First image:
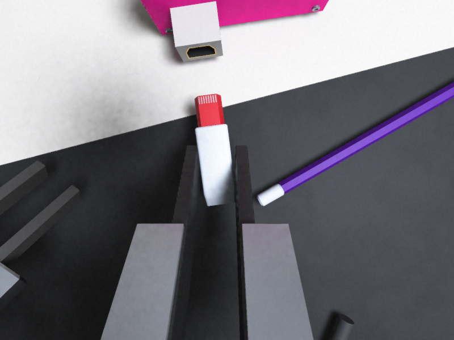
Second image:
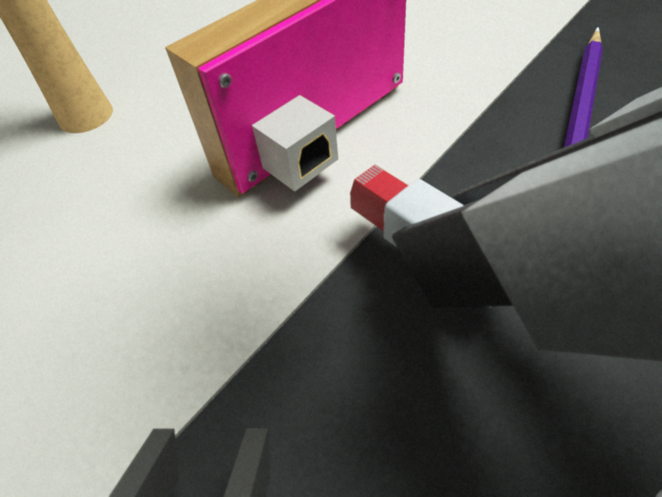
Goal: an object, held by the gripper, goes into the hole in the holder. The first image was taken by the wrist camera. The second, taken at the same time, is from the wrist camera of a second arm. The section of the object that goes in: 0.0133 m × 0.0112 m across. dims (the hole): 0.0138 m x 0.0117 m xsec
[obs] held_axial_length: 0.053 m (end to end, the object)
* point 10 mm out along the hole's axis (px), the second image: [334, 168]
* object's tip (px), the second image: [364, 184]
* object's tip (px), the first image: [207, 97]
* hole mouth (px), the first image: [200, 51]
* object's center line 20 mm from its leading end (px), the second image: [412, 216]
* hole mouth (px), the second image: [314, 154]
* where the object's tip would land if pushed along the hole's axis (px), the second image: [315, 152]
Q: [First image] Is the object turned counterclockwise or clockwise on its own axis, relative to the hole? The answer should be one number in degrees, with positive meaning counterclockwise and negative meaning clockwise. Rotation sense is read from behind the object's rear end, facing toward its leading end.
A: -2
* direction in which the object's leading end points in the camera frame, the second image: [-0.69, -0.54, 0.48]
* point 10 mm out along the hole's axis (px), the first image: [203, 71]
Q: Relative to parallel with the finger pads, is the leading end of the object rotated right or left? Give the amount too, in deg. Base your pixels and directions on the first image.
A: left, 7°
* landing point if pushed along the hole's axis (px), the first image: [201, 50]
